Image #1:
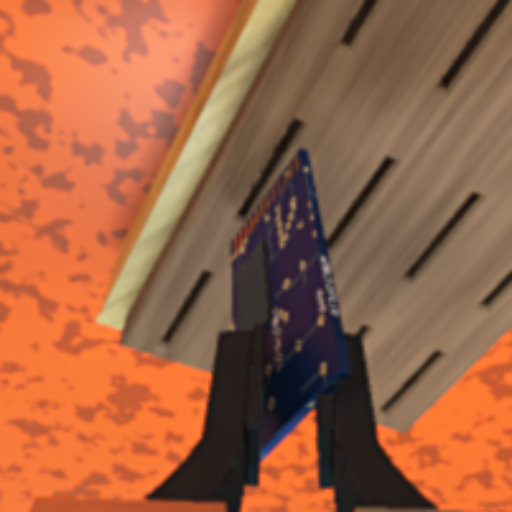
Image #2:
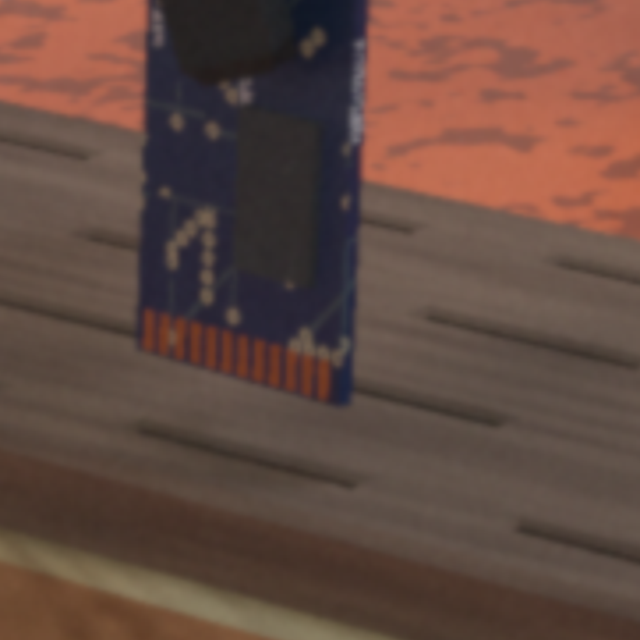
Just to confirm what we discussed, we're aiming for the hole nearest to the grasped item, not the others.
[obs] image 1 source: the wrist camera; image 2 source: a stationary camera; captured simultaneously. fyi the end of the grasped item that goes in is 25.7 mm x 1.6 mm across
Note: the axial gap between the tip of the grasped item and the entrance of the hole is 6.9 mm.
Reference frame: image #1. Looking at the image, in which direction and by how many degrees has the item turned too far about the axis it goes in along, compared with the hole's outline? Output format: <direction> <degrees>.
clockwise 4
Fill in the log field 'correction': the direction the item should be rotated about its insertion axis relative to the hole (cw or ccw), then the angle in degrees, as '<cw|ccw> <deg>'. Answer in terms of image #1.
ccw 4
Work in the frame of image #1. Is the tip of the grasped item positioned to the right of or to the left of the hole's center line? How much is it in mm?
0.0 mm
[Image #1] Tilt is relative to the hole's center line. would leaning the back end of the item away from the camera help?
no
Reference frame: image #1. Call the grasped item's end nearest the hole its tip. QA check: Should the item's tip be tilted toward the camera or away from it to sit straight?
The tip should be tilted 3° away from the camera.
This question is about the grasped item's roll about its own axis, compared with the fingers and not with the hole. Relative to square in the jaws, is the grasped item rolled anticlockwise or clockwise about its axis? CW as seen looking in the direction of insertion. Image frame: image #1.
clockwise
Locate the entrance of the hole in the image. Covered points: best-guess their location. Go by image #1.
[268, 172]
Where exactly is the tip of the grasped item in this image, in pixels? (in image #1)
[267, 197]
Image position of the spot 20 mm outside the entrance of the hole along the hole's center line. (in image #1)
[264, 254]
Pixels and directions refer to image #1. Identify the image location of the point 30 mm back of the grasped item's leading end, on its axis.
[283, 357]
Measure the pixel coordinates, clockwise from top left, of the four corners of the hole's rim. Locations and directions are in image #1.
[294, 120], [303, 124], [245, 220], [236, 217]
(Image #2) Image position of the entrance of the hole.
[245, 452]
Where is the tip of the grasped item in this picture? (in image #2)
[242, 378]
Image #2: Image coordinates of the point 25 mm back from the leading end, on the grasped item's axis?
[252, 95]
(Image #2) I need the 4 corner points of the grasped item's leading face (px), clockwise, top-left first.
[135, 350], [148, 348], [352, 406], [338, 408]
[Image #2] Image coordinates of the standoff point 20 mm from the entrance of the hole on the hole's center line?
[236, 233]
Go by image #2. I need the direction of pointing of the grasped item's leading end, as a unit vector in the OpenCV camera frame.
[-0.03, 0.96, 0.29]
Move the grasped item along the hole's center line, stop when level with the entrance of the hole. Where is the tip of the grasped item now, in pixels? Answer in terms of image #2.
[245, 452]
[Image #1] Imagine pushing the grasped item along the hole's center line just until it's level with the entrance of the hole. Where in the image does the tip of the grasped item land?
[268, 172]
